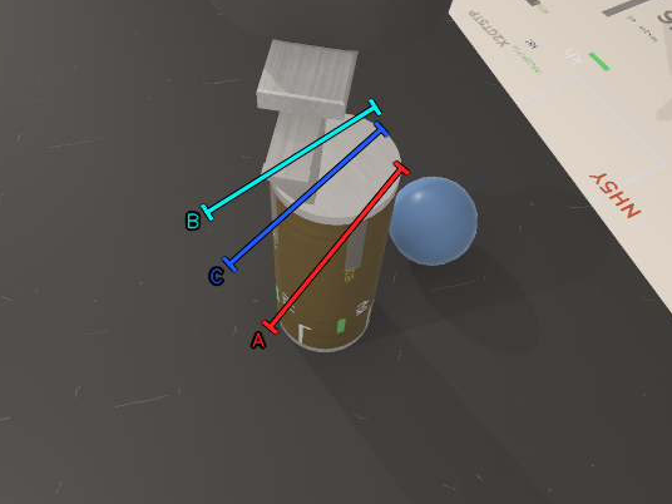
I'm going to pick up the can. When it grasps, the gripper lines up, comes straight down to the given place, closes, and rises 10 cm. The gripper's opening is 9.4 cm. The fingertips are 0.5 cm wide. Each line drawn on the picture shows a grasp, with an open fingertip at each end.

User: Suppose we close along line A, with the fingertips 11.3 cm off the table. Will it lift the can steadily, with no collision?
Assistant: No
